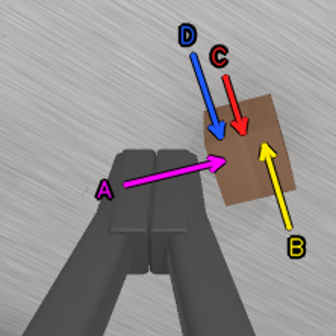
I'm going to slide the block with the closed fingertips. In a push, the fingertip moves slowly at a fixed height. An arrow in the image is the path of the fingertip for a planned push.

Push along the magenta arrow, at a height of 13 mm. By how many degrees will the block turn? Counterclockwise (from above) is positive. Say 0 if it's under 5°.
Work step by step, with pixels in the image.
The push goes from (125, 184) to (222, 161).
In the image, it goes mostly right.
The center of mass is at (248, 149). Projected to the push's height, it's at (249, 154).
The push's line passes through the center of mass.
Pushing right, through the center of mass, slides it with almost no turn.
Answer: 0
